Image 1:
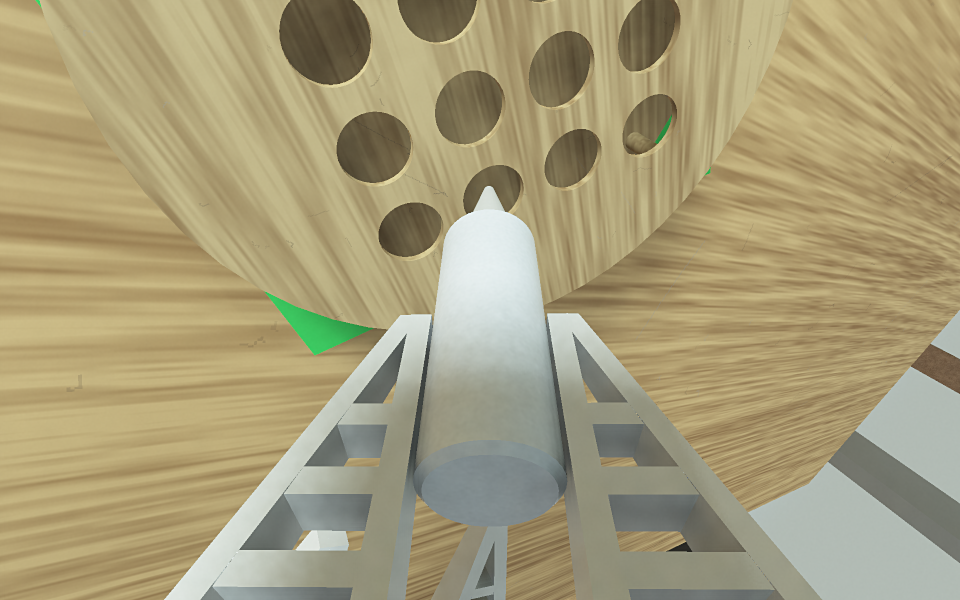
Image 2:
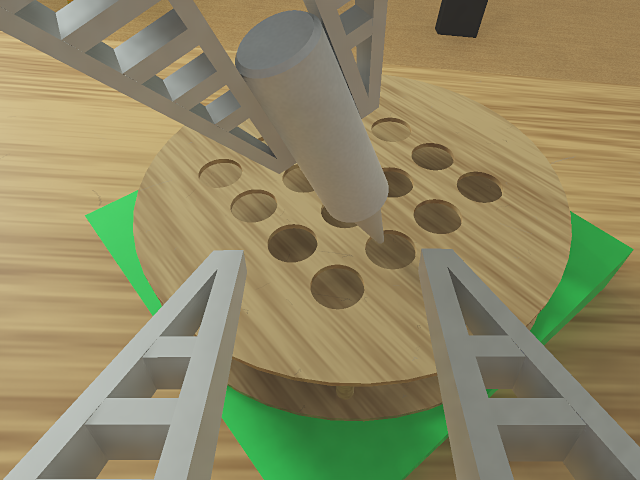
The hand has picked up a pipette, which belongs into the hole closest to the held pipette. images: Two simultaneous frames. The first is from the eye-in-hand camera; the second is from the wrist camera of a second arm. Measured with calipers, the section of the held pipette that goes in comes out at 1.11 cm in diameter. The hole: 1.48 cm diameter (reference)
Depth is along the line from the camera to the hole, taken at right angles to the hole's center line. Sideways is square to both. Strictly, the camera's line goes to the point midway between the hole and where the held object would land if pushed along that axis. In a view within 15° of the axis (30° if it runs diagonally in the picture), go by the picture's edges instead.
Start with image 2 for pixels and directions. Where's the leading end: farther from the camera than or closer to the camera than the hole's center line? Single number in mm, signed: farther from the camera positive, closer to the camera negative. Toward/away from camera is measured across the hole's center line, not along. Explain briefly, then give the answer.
Image 2: leading end at (380, 240), hole at (390, 248)
Image 1: leading end at (488, 190), hole at (494, 196)
Let g be the gap along the axis, d the offset away from image 2's camera, and s the offset to the right in image 2
s ≈ -3.2 mm
In image 2 it looks 2.0 mm out along the axis: 0.64 g + 0.76 d + 0.01 s = 2.0
In image 1 it looks -0.1 mm across the axis (right is positive): 0.95 d + 0.32 s = -0.1
Solving: g = 2.0 mm, d = 1.0 mm
Answer: +1.0

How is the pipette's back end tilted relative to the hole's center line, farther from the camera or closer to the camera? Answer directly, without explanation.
closer

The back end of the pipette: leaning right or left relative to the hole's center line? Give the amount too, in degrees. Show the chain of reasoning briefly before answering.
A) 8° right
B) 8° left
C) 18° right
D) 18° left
Leading end at (380, 240)
50 mm back along its center line: (317, 120)
If it were straight, that would be at (398, 84)
The difference has a component of 73.8 px left
At about 4.82 px/mm, that's 73.8 / 4.82 = 15.3 mm
Its back end leans asin(15.3 / 50) = 18° that way, so its leading end points right
Answer: D
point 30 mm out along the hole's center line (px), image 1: (556, 269)
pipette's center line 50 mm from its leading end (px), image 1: (489, 356)
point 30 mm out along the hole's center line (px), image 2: (402, 169)
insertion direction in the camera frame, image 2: [0.02, 0.66, 0.75]
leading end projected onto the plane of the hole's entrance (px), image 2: (379, 244)
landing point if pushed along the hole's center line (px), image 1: (485, 186)
